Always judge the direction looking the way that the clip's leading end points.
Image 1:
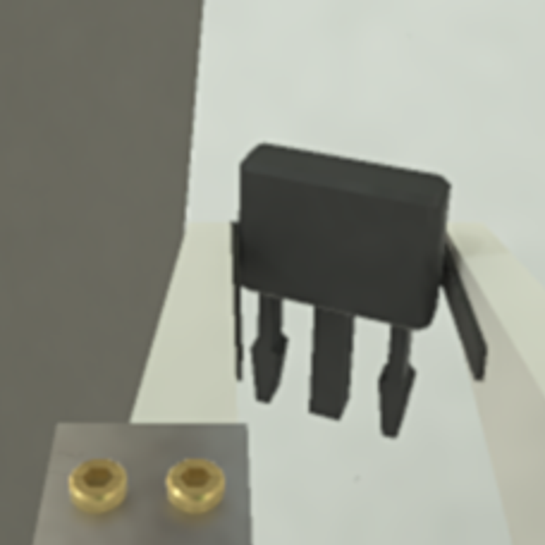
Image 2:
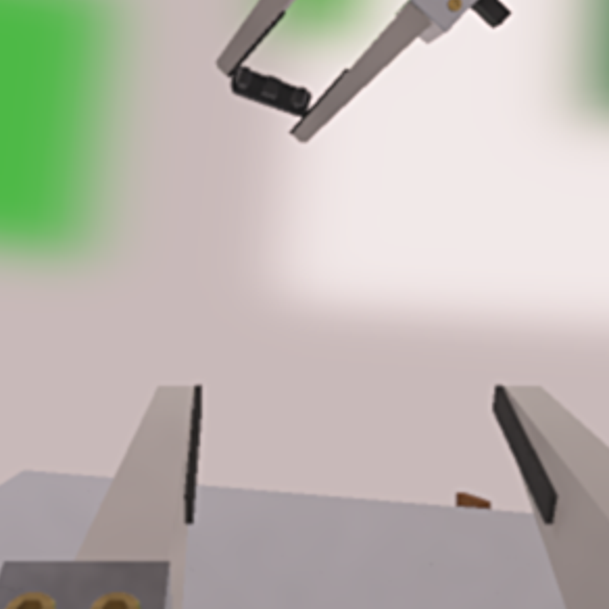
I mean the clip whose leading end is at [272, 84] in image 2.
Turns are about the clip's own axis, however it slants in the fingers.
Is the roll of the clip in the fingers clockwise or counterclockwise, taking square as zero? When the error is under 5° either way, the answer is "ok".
Clockwise
